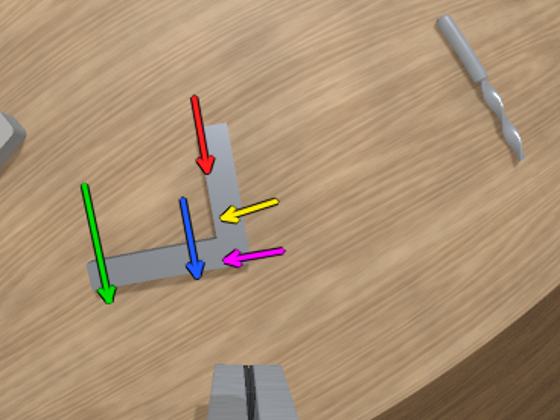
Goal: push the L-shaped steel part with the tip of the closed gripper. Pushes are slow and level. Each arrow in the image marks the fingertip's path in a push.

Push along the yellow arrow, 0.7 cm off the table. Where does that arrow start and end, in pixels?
From [275, 201] to [223, 218]

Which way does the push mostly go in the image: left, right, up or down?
left

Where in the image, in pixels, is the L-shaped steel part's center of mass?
[188, 229]

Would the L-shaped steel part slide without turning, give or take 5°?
Yes.
